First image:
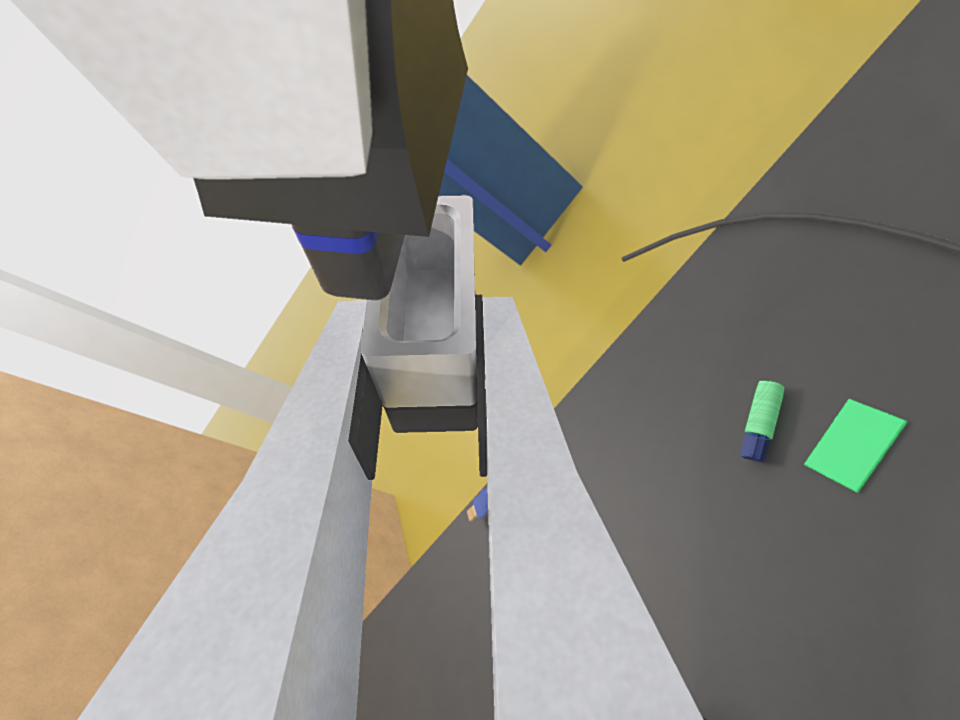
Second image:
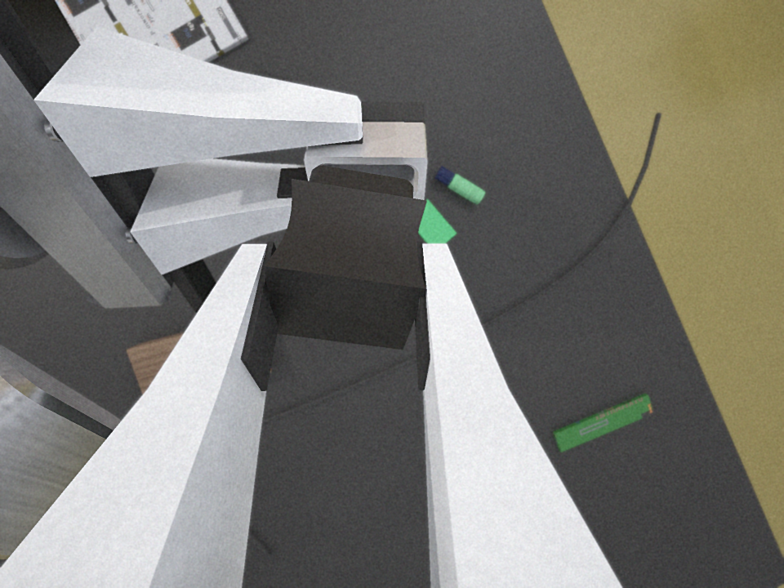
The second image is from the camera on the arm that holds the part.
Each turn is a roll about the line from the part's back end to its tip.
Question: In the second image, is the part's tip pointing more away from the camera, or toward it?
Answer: Away
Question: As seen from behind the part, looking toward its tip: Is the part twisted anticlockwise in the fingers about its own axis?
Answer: No
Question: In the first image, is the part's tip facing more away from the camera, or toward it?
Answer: Away
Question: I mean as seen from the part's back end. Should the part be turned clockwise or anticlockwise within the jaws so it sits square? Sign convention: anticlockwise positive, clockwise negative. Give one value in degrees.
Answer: 8
